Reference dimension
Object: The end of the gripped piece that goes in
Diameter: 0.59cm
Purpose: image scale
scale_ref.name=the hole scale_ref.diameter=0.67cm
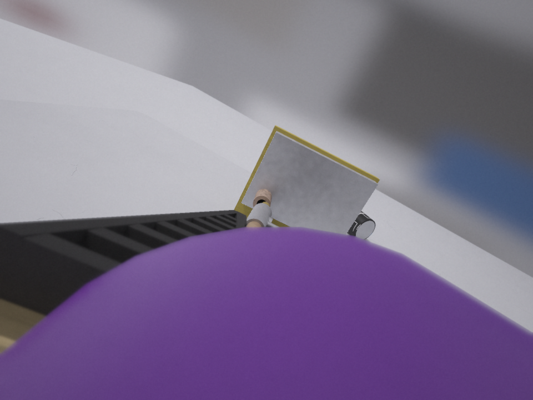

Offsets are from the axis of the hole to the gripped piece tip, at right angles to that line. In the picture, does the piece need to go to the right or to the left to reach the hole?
It needs to go to the left.
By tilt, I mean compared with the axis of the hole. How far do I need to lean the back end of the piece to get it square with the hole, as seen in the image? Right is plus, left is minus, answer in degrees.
4°
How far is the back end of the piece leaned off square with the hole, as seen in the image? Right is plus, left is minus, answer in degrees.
-4°
